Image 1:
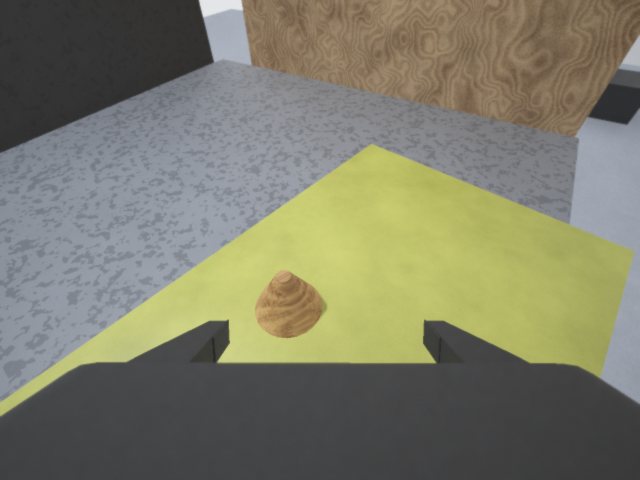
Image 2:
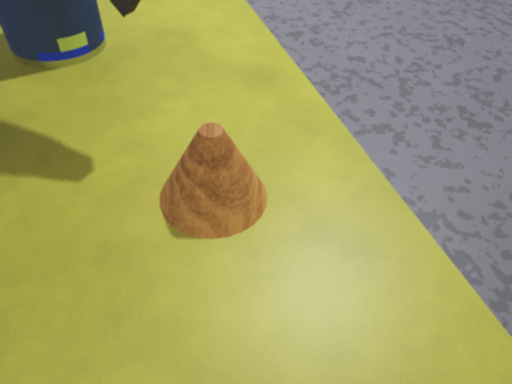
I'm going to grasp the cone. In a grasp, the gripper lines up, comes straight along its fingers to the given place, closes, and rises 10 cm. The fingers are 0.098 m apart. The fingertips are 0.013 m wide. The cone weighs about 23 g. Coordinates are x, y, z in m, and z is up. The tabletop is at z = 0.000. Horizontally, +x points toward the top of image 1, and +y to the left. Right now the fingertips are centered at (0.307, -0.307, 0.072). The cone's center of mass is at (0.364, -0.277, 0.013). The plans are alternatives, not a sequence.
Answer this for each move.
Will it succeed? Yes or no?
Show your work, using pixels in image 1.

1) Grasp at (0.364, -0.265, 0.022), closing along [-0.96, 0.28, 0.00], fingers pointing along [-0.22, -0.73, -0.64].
Open fingertips: (241, 352) and (292, 244)
Their height above the table: 0.022 m
Way in: clear.
The fingers overlap it by 0.005 m from their tips.
They meet a corner or a slope.
That's too steep for friction to hold.
Answer: No

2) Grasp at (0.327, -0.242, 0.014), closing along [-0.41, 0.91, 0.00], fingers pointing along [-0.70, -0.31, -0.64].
Open fingertips: (157, 374) and (298, 317)
Their height above the table: 0.014 m
Way in: a finger hits the cone at (284, 270).
Answer: No
